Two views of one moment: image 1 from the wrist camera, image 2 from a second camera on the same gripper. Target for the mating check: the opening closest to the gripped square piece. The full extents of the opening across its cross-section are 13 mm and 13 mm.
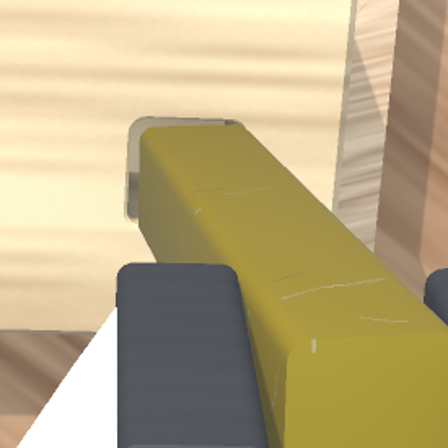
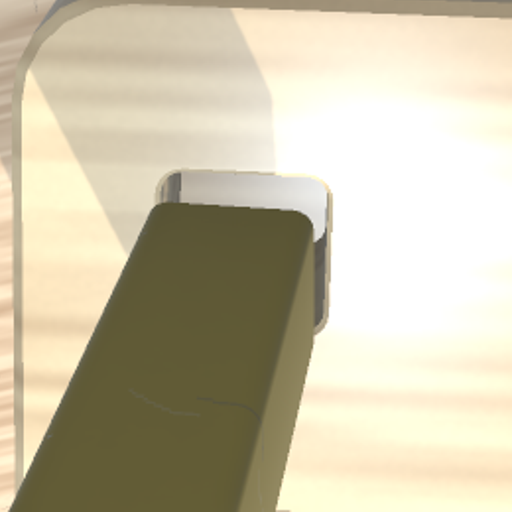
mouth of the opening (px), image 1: (185, 175)
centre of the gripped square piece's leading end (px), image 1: (194, 180)
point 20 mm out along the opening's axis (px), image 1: (203, 249)
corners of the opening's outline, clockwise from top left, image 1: (132, 119), (246, 123), (237, 229), (126, 226)
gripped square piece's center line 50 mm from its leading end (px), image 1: (334, 371)
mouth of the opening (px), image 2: (242, 254)
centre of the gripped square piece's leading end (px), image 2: (231, 280)
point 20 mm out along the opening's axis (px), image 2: (224, 384)
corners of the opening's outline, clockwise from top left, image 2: (160, 172), (329, 179), (323, 335), (158, 327)
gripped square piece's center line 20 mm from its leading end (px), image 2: (176, 442)
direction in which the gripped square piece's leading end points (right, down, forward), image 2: [0.15, -0.30, 0.94]
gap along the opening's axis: 0.0033 m
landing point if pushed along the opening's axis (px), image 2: (234, 262)
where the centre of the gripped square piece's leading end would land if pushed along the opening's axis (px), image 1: (191, 169)

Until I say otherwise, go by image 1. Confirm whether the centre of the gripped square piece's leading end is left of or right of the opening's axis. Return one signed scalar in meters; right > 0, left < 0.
0.0008

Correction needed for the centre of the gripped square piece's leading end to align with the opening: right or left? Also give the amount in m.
left, 0.0008 m

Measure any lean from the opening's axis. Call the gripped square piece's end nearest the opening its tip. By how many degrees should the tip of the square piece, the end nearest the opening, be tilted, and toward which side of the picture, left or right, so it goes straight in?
8° to the right

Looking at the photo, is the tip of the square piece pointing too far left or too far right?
It's pointing too far left.

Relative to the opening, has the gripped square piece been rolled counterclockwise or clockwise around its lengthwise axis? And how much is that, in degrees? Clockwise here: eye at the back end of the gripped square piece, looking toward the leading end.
counterclockwise, 2°

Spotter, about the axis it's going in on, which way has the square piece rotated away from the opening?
Counterclockwise

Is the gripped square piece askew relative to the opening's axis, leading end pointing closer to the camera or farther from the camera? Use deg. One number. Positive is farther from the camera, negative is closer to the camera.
3

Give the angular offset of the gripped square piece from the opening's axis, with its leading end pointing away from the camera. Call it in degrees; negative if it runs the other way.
3
